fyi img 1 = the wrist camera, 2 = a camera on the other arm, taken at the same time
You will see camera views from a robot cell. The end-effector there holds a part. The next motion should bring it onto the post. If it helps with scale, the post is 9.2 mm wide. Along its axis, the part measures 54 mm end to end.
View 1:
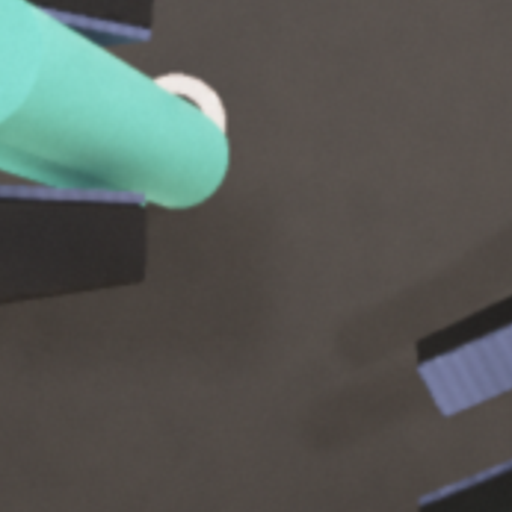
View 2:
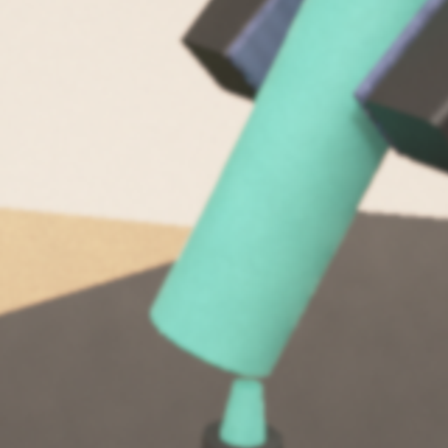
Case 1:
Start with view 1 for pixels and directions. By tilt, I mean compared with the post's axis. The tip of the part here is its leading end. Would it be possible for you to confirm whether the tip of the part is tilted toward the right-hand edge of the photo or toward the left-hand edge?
It is tilted toward the right-hand edge.

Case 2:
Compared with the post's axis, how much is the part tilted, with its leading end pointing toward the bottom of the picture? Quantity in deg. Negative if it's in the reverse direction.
9.4

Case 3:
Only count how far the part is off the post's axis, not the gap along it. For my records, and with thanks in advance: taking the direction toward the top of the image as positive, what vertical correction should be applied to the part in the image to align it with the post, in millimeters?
+5.4 mm

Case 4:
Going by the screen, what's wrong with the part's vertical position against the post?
It's low

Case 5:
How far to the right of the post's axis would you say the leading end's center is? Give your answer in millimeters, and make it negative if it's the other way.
1.0
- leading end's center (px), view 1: (181,158)
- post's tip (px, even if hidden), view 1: (174,119)
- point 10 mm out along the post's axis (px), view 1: (172,115)
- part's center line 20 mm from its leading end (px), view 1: (122,129)
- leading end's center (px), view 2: (209,343)
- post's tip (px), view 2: (247,384)
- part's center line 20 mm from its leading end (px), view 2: (298,170)
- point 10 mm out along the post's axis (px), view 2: (256,292)
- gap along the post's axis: 2.7 mm
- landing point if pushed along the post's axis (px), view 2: (207,367)
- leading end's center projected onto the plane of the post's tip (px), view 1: (181,158)

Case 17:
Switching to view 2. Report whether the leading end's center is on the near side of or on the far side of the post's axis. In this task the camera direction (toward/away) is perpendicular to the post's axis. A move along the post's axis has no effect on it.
far side

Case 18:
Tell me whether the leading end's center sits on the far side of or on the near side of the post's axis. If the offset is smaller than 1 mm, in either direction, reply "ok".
far side
